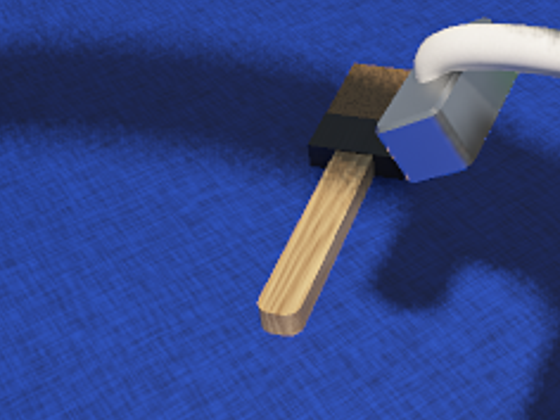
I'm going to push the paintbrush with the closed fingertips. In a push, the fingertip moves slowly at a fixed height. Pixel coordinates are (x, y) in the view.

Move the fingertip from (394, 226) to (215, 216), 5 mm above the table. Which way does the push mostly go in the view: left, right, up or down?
left

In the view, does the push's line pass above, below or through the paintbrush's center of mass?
Below it

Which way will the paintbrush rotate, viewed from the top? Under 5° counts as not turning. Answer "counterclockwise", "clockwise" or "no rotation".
clockwise
